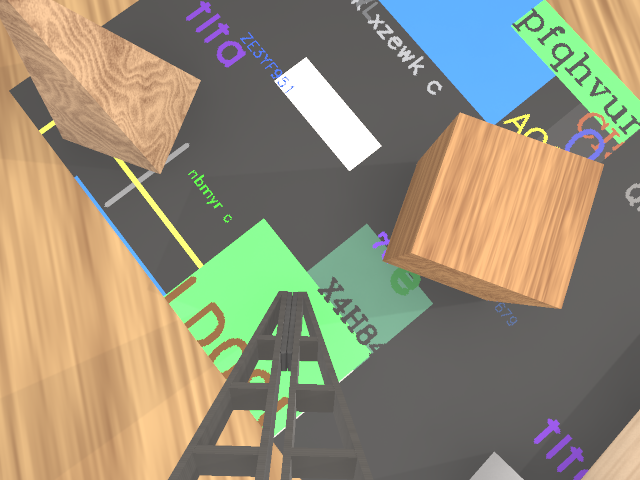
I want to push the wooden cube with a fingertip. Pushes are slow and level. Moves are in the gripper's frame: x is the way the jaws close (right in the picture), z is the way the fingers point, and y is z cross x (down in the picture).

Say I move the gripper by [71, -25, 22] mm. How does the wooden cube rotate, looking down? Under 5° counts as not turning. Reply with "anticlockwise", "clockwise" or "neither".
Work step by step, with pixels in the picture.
The push goes from [293, 300] to [452, 231].
In the picture, it goes mostly right.
The center of mass is at [475, 220]. Projected to the push's height, it's at [457, 227].
The push's line passes through the center of mass.
Pushing right, through the center of mass, slides it with almost no turn.
Answer: neither
